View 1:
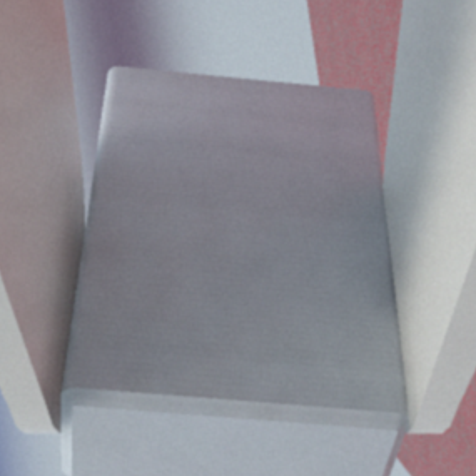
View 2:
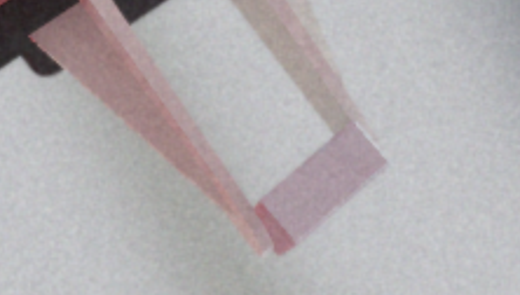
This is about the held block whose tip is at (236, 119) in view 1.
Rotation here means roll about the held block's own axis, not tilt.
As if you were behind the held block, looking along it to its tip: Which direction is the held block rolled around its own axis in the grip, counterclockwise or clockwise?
clockwise

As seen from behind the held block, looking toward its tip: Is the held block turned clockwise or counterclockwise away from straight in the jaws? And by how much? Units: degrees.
6° clockwise

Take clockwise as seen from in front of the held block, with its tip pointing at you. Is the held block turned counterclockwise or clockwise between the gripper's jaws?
counterclockwise

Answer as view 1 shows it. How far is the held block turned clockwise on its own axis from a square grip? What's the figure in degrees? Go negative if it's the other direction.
6
